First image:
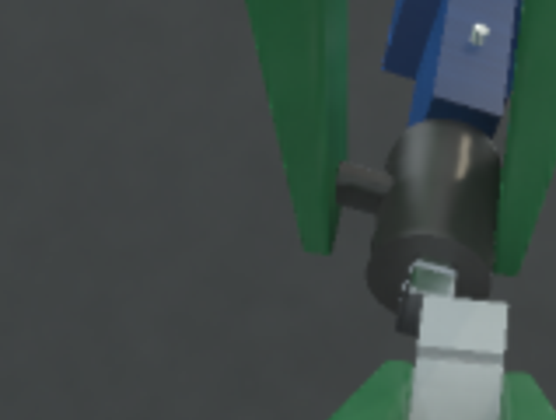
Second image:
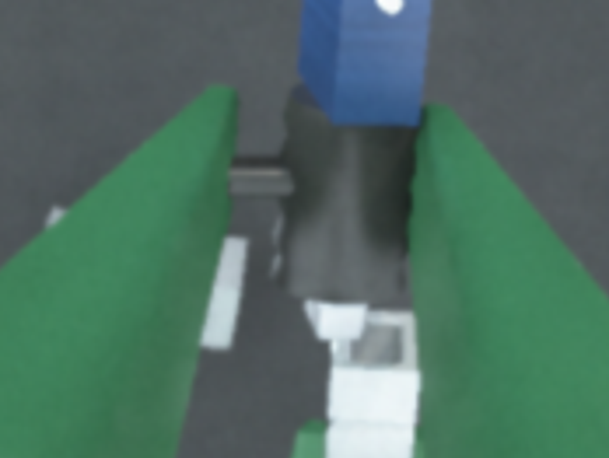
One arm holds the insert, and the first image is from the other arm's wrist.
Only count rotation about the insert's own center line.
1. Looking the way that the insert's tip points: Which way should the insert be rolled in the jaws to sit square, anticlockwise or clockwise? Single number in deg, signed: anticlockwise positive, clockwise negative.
-13.0
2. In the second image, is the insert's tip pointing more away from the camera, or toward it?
away
